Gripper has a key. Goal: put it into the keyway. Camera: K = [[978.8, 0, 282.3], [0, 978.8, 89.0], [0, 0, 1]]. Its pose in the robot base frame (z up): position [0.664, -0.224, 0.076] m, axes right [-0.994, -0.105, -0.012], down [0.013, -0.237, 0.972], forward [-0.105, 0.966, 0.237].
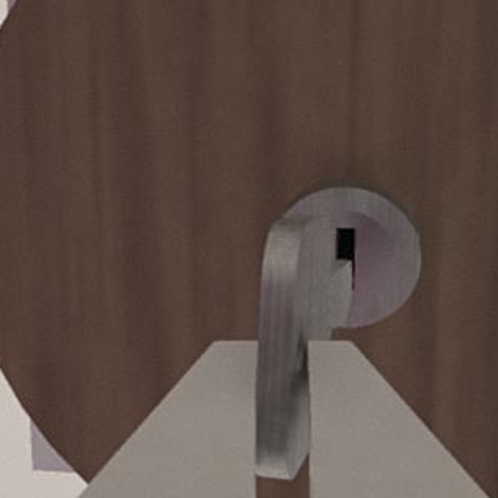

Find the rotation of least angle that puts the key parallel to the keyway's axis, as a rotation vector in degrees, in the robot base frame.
[-17, -3, -6]
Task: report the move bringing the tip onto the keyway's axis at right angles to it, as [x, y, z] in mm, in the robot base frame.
[0.0, 0.0, -4.0]
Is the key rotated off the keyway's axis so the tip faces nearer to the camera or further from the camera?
further
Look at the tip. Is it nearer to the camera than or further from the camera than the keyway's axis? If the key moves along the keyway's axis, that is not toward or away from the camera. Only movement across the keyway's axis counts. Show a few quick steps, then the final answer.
Tip at (344, 289), keyway at (345, 258)
Gap along the axis ≈ 1.6 mm
Pushed straight in, it lands at (344, 284)
Its miss has a component of 25.7 px further from the camera
Scale that way ≈ 6.37 px/mm
Offset = 25.7 / 6.37 = 4.0 mm
Answer: further
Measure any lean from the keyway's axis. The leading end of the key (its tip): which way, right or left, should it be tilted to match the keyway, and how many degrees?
Left, 7°
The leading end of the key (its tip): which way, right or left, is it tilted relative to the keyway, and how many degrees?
Right, 7°
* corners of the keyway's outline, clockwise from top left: (335, 227), (356, 228), (354, 289), (334, 288)
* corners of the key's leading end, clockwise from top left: (337, 279), (352, 280), (351, 299), (336, 297)
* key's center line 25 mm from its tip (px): (318, 314)
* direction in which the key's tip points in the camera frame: [0.19, 0.08, 0.98]
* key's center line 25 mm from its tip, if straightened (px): (338, 379)
